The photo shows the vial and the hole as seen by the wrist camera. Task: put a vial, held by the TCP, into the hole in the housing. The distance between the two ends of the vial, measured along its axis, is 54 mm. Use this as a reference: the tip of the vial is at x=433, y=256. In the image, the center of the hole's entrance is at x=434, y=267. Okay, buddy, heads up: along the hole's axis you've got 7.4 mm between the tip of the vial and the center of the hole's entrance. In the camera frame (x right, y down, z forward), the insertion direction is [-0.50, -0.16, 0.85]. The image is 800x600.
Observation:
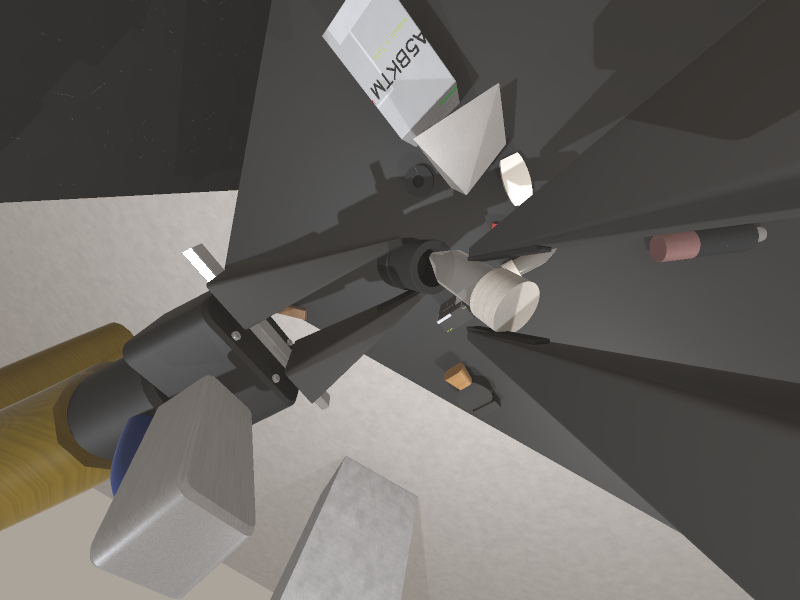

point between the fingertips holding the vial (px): x=473, y=293
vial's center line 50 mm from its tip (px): x=507, y=303
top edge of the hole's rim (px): x=436, y=247
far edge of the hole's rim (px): x=449, y=269
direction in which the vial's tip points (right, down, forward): [-0.46, -0.44, 0.77]
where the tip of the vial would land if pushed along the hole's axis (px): x=424, y=255
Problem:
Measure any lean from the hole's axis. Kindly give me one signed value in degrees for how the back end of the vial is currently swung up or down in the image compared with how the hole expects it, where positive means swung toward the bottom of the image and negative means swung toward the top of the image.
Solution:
+16.8°
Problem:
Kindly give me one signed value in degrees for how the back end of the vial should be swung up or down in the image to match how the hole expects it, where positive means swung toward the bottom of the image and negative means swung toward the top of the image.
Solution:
-16.8°
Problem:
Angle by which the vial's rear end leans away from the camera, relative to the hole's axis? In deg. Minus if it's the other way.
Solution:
0.9
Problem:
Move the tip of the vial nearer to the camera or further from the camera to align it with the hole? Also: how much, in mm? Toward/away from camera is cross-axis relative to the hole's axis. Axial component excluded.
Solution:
further, 6.8 mm
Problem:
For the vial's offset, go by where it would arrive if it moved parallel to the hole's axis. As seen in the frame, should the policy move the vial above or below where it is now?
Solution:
Below
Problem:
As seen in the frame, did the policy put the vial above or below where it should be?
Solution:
Above
